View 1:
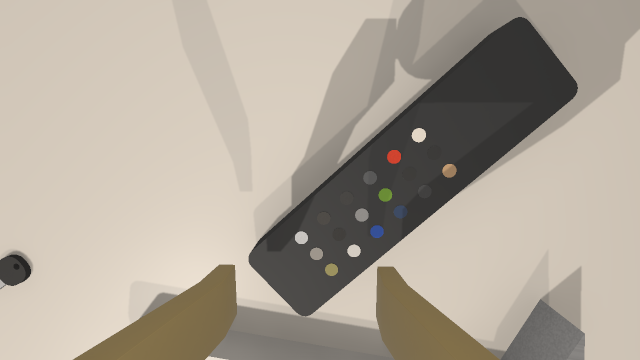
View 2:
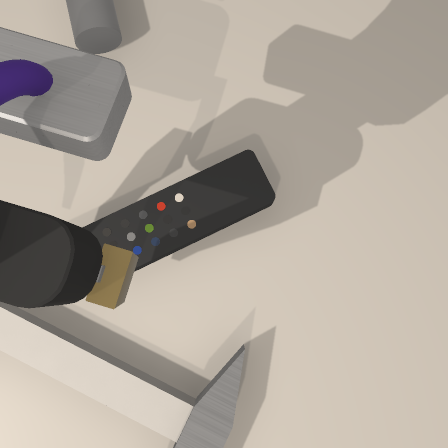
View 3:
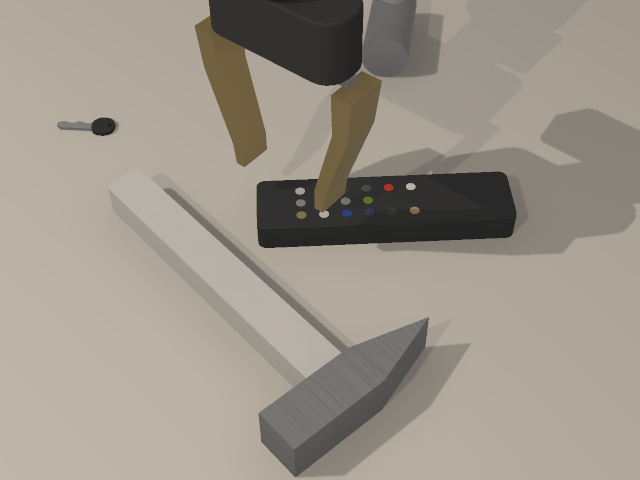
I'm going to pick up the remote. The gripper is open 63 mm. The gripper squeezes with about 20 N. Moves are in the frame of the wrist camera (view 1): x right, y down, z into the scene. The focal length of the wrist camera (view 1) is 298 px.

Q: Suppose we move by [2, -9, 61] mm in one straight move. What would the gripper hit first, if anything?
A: The remote

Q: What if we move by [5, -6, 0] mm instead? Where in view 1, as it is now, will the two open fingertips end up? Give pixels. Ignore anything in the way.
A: [246, 276] and [387, 278]

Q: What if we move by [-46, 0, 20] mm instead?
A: [158, 275] and [279, 277]

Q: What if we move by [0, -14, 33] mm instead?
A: [252, 244] and [365, 245]
